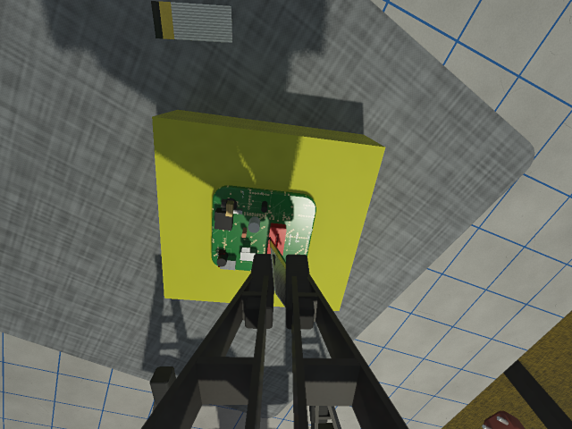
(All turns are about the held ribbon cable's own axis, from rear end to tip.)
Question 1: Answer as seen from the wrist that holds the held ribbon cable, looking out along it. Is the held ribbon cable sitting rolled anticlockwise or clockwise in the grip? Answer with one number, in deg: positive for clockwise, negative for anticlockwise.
-29
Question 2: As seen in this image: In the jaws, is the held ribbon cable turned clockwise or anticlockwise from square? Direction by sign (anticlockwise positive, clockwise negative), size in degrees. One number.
29
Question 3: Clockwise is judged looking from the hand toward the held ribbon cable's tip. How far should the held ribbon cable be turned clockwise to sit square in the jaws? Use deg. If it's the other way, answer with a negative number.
29
